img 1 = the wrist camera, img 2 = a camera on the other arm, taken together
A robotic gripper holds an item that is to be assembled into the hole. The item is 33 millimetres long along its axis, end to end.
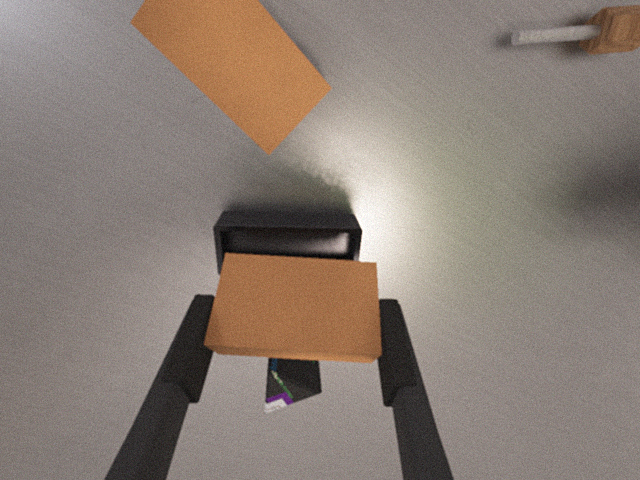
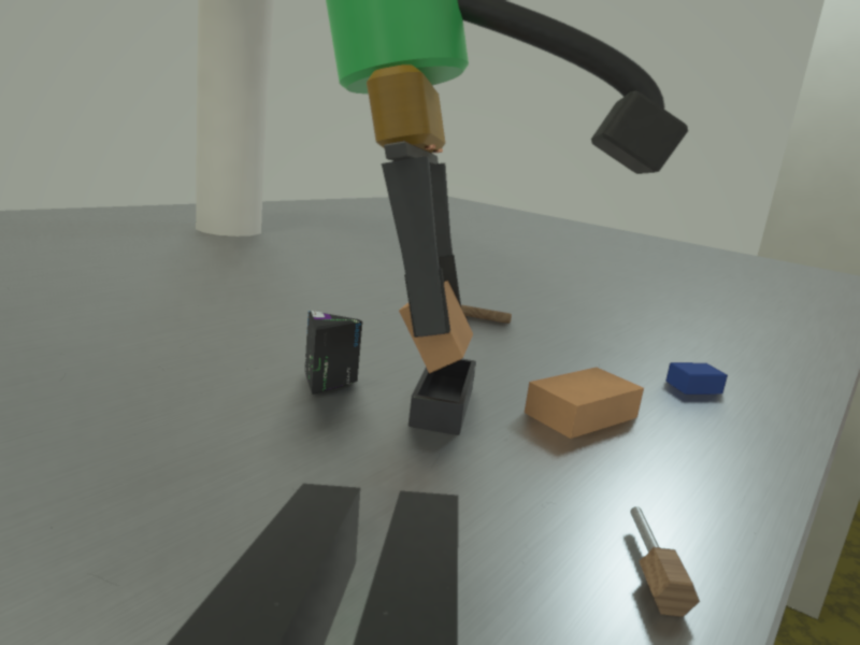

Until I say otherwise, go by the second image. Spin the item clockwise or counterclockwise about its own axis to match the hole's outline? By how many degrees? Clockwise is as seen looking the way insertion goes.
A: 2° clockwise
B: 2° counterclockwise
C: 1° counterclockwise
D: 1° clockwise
A
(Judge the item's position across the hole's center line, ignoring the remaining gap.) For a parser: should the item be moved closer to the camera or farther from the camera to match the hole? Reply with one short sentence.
It should be moved farther from the camera.
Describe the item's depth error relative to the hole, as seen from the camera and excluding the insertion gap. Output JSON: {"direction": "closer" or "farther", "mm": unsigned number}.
{"direction": "closer", "mm": 5.3}
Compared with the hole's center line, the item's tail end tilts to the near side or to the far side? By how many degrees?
Far side, 9°
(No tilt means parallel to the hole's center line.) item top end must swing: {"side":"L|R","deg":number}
{"side":"R","deg":33}
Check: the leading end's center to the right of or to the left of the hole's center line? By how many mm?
Right, 1.7 mm
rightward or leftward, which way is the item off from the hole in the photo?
rightward
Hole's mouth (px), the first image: (289,252)
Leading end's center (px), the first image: (301,267)
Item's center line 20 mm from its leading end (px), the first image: (297,317)
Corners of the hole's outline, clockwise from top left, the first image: (219,230), (357,233), (352,272), (223,271)
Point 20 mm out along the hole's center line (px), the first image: (288,277)
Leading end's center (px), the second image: (453,352)
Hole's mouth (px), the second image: (446,376)
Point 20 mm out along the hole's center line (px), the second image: (451,341)
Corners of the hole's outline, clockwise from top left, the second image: (436,355), (471,361), (458,402), (417,394)
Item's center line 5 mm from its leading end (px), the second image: (448,343)
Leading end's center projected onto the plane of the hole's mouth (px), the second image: (449,380)
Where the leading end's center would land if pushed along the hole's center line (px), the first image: (301,248)
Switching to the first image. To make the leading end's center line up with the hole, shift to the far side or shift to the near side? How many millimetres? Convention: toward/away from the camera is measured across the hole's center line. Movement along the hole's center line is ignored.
Far side, 2.0 mm
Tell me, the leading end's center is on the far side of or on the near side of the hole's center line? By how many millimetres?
Near side, 2.0 mm
